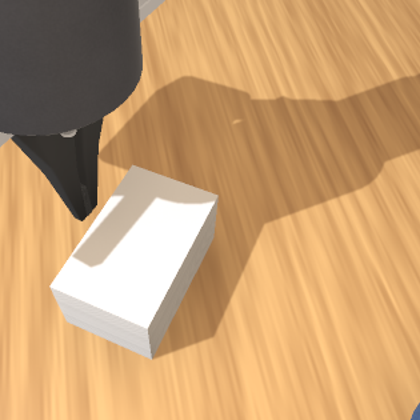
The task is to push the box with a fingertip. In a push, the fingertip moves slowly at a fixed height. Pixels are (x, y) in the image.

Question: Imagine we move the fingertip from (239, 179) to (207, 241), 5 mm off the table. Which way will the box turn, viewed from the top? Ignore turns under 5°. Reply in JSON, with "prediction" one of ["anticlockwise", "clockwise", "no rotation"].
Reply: {"prediction": "clockwise"}
